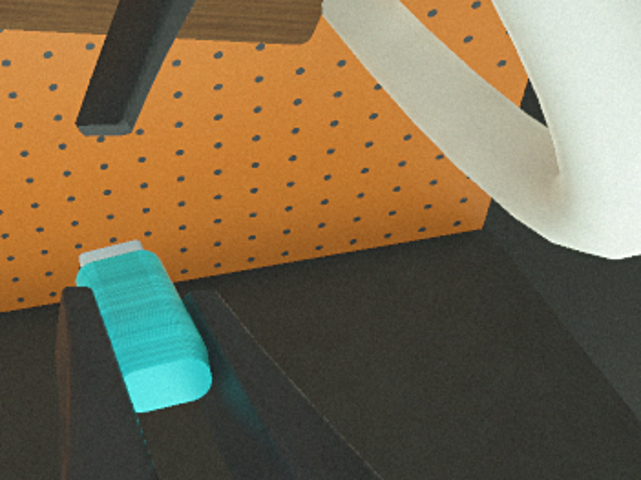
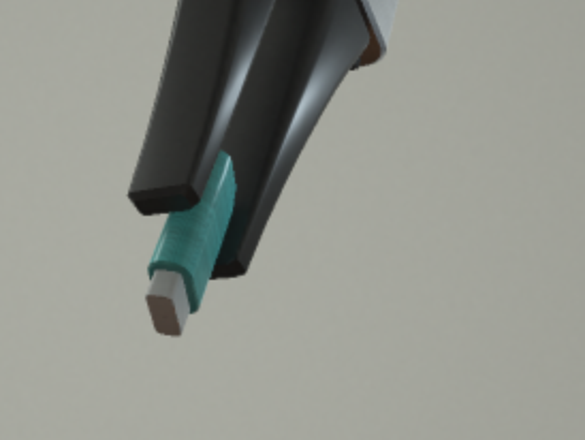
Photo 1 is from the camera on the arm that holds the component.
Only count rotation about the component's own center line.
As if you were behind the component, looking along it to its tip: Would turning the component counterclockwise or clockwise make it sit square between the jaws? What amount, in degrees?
18° clockwise
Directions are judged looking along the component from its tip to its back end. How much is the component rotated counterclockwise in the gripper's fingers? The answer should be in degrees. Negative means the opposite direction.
-18
